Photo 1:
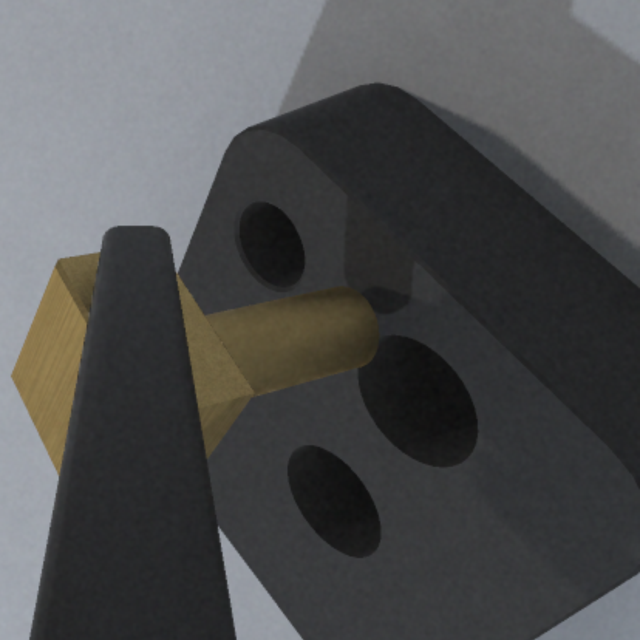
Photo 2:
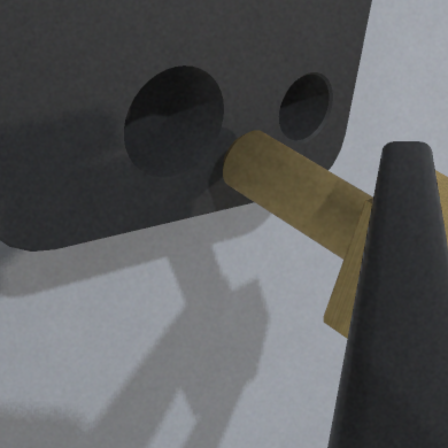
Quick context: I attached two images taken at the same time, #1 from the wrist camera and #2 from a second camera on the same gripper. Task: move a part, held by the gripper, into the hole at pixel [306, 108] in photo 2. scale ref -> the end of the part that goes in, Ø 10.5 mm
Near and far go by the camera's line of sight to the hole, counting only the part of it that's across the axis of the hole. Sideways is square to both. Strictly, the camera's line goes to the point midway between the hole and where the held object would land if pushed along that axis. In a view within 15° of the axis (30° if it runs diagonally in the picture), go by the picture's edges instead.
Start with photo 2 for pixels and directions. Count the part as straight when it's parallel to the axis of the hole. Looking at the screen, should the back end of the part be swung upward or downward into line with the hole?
upward
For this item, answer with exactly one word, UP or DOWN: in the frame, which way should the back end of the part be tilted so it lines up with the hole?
UP
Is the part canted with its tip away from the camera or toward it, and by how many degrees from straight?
Tip toward the camera, 11°
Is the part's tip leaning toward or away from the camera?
It's leaning toward the camera.
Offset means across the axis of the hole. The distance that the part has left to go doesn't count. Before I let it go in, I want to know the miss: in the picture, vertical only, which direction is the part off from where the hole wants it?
Down
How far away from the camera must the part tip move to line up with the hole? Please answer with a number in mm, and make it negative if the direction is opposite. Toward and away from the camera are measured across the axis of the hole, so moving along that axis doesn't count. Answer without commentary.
+14.4
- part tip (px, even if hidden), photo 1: (354, 325)
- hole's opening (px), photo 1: (268, 246)
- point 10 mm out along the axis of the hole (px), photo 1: (216, 270)
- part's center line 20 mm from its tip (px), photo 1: (233, 355)
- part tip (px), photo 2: (239, 154)
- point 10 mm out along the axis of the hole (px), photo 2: (345, 125)
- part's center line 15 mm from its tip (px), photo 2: (308, 197)
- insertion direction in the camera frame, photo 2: [-0.75, -0.34, 0.56]
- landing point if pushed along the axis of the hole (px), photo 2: (226, 147)
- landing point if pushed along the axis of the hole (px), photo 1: (372, 315)
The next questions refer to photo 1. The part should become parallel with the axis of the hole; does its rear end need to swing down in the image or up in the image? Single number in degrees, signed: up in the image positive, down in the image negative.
-11
